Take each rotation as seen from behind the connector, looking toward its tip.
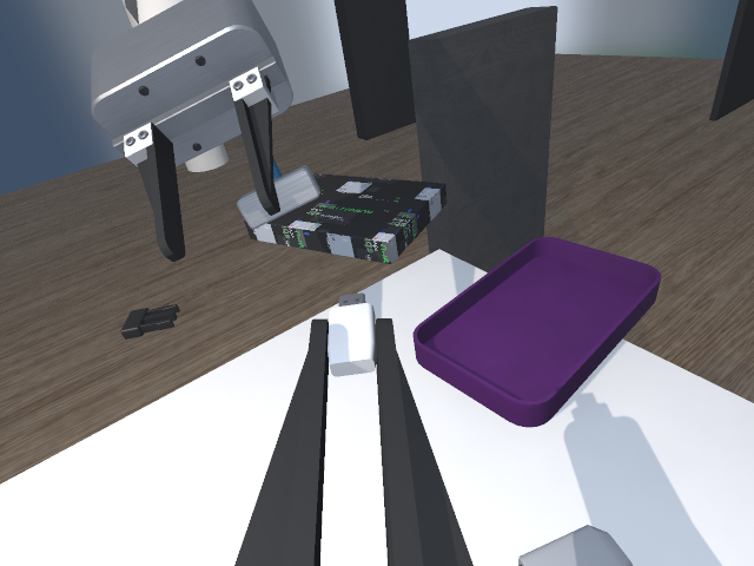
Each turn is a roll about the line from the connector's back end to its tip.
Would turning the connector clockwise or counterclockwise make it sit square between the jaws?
clockwise
